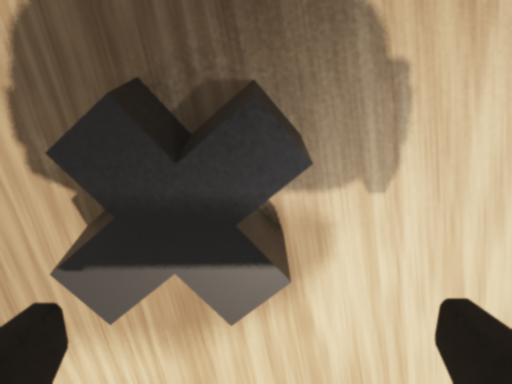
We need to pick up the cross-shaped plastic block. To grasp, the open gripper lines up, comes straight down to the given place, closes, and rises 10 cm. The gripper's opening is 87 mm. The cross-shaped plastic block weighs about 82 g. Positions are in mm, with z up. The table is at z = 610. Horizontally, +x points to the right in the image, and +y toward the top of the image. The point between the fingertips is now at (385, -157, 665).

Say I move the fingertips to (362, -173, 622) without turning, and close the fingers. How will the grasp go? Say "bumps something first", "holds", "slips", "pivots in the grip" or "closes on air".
slips

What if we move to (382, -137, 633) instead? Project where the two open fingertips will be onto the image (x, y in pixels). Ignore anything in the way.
(88, 194) and (394, 191)

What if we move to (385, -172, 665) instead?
(74, 374) and (428, 370)

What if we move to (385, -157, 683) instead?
(31, 382) and (471, 377)

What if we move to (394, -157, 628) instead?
(140, 248) and (421, 245)
